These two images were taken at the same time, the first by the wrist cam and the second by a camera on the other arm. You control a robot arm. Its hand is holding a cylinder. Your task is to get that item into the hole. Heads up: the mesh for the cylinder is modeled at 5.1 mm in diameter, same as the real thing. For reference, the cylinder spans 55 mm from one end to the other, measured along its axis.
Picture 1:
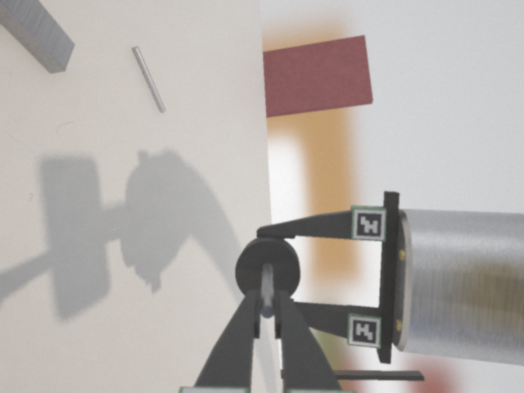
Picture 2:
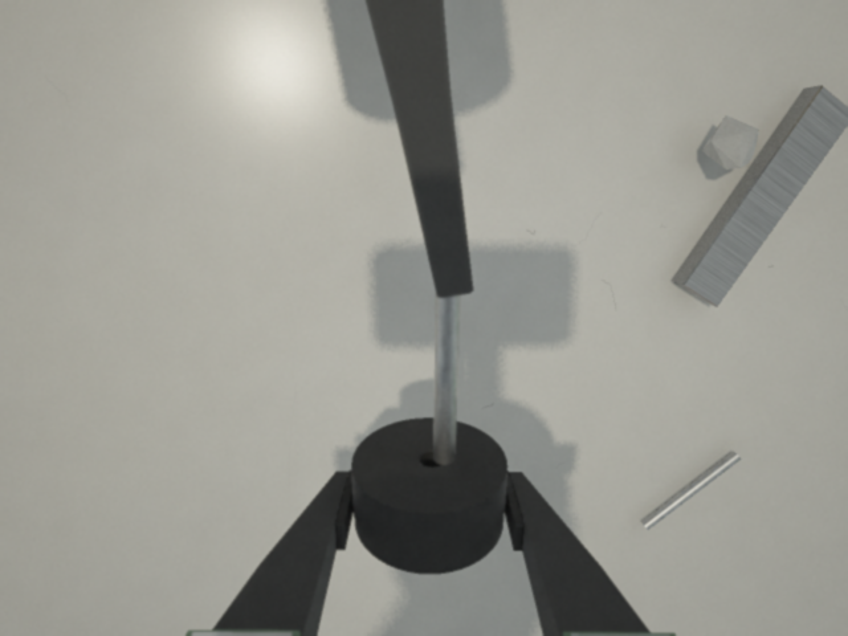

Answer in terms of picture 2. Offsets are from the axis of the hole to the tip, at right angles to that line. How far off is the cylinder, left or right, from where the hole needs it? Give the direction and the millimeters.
2.9 mm right
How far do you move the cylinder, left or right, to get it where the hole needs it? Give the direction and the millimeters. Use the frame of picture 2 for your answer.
2.9 mm left
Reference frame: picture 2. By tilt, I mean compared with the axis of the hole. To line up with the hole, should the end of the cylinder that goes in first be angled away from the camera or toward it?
toward
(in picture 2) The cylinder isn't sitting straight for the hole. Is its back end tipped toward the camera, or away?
Toward
